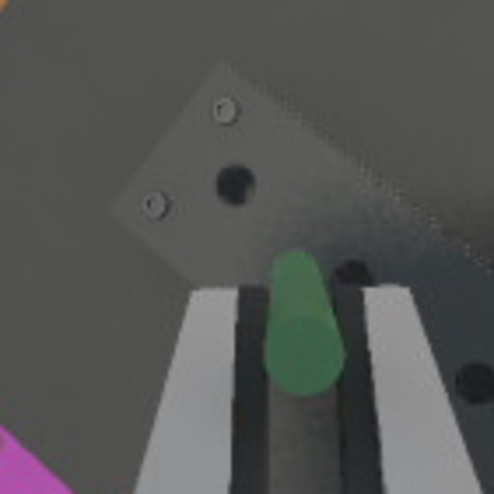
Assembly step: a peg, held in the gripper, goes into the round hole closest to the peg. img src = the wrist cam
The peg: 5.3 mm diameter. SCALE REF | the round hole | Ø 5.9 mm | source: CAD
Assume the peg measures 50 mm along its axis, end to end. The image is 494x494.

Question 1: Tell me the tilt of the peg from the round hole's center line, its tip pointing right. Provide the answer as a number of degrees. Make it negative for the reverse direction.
-15

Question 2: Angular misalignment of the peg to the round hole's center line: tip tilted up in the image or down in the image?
Up

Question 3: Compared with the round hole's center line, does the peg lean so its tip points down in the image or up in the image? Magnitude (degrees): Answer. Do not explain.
6° up

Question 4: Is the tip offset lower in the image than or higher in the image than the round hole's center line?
Higher

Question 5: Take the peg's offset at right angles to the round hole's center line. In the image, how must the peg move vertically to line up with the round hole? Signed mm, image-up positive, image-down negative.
-1.3 mm

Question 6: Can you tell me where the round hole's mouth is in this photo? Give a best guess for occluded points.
[352, 281]

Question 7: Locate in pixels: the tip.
[295, 274]

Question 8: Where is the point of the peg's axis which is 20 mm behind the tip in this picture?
[298, 297]

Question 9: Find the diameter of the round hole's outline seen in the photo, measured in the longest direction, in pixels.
41

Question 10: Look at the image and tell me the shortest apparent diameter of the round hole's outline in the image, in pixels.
40

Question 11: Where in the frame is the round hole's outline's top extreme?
[352, 261]

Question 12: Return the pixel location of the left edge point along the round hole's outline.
[332, 281]

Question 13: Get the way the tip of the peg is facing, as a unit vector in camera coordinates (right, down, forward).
[-0.01, -0.09, 1.00]

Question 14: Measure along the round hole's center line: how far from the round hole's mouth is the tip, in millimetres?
Hard to tell when looking along the axis: roughly 22 to 38 mm. A side view would settle it.

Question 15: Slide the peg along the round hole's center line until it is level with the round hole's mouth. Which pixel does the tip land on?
[352, 272]

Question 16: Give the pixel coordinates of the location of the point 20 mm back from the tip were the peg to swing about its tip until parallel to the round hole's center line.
[243, 276]

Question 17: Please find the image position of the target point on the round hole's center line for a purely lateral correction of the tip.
[295, 286]
